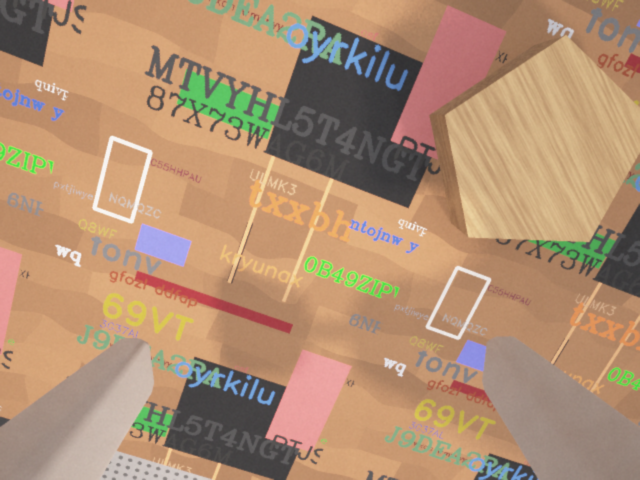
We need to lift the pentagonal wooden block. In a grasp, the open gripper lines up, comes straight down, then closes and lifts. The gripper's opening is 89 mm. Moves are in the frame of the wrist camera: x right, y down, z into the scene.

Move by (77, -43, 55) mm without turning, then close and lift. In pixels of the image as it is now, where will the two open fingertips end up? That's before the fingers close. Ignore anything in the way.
(401, 214) and (626, 213)

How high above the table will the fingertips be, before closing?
13 mm

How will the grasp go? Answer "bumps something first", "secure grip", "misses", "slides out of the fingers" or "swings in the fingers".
secure grip

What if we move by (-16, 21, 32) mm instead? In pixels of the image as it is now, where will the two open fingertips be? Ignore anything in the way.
(142, 399) and (403, 397)

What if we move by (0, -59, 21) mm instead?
(176, 159) and (457, 158)

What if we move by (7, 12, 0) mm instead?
(177, 410) and (509, 408)

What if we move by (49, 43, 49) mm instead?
(331, 440) and (565, 438)

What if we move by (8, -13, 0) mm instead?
(181, 316) and (514, 314)

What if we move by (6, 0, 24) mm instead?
(199, 342) and (474, 341)

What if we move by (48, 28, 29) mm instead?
(328, 424) and (594, 422)
